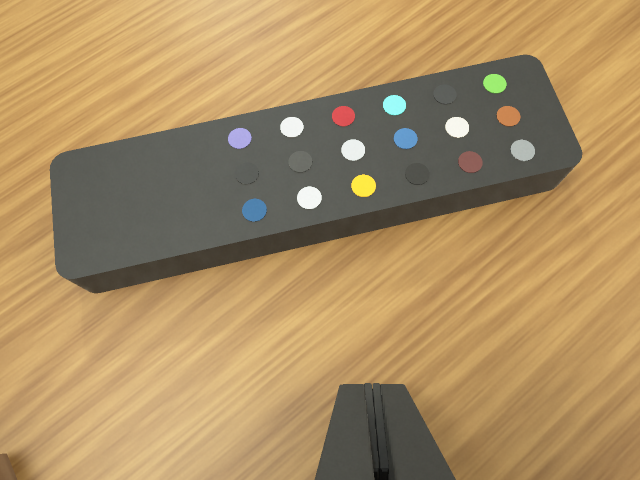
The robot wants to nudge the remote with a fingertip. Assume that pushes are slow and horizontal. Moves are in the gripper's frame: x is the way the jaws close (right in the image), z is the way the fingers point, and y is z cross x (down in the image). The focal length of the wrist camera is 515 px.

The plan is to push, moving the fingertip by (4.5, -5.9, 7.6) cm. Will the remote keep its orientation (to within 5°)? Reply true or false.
false
